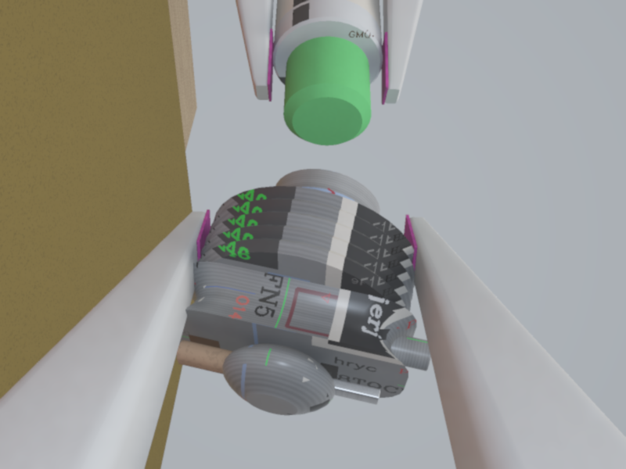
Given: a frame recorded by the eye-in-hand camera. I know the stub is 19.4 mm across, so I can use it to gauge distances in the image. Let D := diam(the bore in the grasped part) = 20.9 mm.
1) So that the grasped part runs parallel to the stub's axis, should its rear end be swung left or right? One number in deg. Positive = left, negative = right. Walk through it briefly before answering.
Leading end at x=326, y=203
30 mm back along its center line: x=294, y=323
If it were straight, that would be at x=325, y=326
The difference has a component of 31.9 px left
At about 5.08 px/mm, that's 31.9 / 5.08 = 6.3 mm
Its rear end leans asin(6.3 / 30) = 12° that way, so its leading end points right
Answer: -12
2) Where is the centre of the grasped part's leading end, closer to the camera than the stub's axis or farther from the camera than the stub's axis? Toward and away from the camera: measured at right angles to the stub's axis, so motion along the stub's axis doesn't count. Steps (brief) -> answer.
Leading end at x=326, y=203, stub at x=327, y=122
Gap along the axis ≈ 13.8 mm
Pushed straight on, it lands at x=327, y=155
Its miss has a component of 33.0 px farther from the camera
Scale that way ≈ 2.97 px/mm
Offset = 33.0 / 2.97 = 11.1 mm
Answer: Farther
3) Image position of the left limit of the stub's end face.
x=292, y=122
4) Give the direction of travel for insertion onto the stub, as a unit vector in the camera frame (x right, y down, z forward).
[0.02, -0.83, 0.55]
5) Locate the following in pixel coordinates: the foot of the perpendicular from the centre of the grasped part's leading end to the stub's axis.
x=326, y=171
